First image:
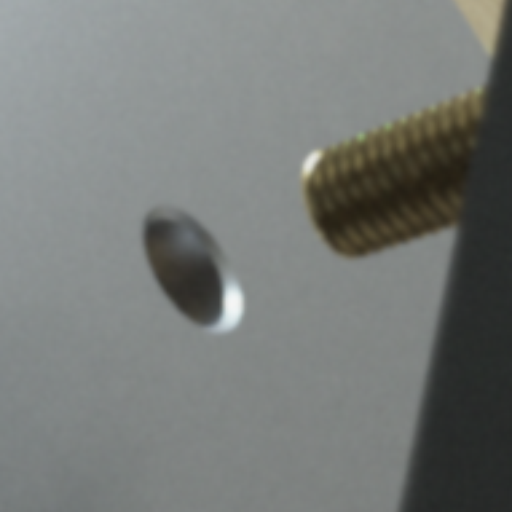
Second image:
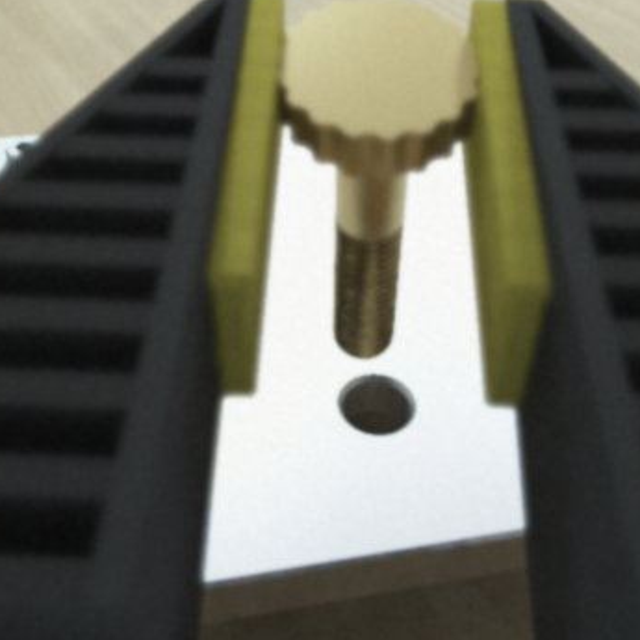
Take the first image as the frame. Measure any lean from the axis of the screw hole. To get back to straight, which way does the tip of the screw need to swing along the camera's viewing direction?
Toward the camera

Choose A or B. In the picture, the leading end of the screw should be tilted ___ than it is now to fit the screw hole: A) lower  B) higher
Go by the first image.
A

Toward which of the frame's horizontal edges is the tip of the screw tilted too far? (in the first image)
Toward the top edge

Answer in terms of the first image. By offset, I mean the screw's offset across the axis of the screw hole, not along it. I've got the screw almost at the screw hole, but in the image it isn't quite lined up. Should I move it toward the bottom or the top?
top

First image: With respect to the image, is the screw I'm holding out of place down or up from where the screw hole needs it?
down

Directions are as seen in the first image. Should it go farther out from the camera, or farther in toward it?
Farther out from the camera, 4 mm.

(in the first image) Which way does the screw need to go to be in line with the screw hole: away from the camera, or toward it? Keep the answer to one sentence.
It needs to go away from the camera.

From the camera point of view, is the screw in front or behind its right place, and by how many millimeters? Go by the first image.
In front, 4 mm
